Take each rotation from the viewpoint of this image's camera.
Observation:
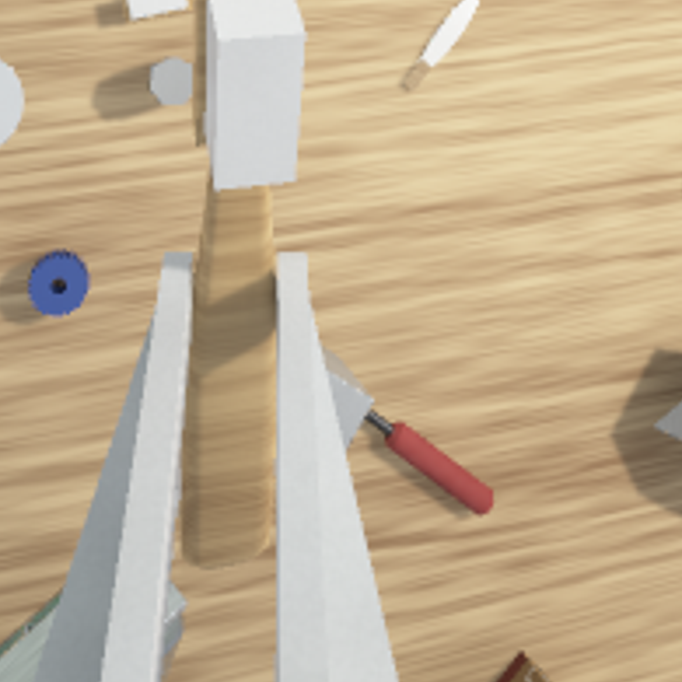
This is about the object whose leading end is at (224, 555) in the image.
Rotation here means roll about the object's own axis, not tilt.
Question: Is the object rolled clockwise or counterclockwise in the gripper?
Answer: counterclockwise
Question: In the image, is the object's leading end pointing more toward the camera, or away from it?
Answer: away
